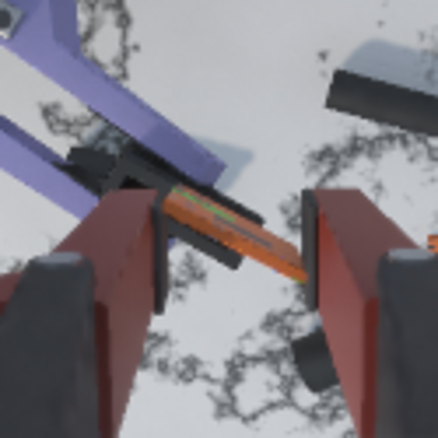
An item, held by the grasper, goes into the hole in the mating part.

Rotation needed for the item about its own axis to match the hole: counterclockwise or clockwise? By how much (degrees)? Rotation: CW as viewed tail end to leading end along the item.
2° clockwise
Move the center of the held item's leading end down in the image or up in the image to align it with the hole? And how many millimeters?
1 mm down
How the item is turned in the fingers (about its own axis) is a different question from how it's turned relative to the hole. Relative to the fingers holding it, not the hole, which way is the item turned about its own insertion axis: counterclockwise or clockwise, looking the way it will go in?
Clockwise
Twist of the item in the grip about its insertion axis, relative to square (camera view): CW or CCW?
CW
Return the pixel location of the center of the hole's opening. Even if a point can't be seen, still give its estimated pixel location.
(178, 213)
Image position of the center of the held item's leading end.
(234, 219)
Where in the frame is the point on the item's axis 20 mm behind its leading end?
(234, 232)
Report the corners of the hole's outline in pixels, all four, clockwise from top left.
(126, 174), (236, 237), (228, 251), (118, 188)
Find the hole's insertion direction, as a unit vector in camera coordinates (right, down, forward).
[0.00, -0.11, 0.99]
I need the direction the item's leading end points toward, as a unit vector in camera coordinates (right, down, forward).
[0.00, -0.11, 0.99]
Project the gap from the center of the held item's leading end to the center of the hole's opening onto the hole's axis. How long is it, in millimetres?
Can't tell exactly when looking along the axis: probably 5 to 26 mm. A side view would help.
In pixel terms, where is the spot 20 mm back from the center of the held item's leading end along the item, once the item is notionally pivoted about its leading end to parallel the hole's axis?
(234, 232)
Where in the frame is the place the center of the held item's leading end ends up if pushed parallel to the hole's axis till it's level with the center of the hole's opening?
(234, 209)
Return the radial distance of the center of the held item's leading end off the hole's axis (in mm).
11
